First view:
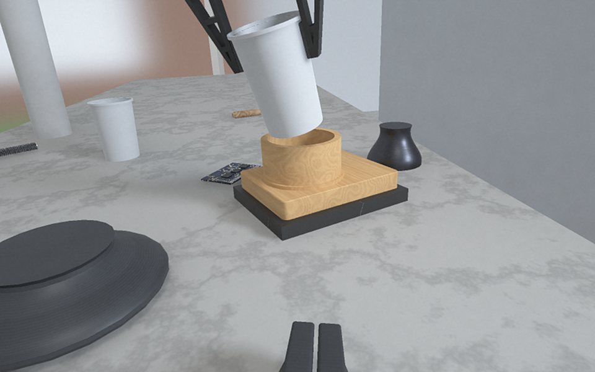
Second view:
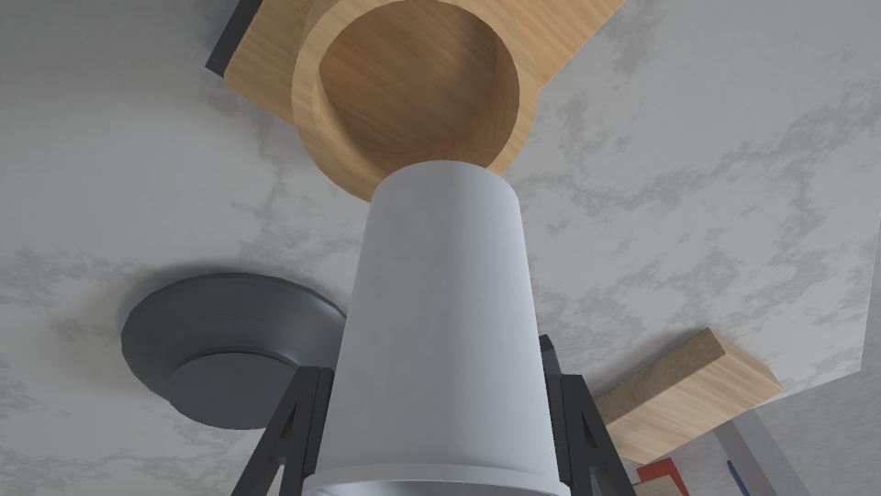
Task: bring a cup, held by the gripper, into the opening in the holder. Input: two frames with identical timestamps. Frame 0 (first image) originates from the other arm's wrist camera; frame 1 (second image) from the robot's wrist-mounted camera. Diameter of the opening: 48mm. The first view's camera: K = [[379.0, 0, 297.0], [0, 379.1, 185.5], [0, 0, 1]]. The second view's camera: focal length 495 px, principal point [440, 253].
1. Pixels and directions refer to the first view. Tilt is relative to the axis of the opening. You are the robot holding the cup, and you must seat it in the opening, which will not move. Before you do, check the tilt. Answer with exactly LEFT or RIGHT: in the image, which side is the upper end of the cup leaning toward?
LEFT

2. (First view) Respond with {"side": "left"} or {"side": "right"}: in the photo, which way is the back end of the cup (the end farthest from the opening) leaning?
{"side": "left"}

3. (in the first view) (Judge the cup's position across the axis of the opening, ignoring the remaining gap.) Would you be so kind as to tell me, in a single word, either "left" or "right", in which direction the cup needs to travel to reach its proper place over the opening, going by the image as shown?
right

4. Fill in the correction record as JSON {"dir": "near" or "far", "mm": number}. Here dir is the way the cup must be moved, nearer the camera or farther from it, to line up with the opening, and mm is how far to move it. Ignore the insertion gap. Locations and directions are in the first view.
{"dir": "far", "mm": 20.7}

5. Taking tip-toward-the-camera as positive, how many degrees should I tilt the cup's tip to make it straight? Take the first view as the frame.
10 degrees

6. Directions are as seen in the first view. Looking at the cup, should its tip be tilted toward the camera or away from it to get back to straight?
toward
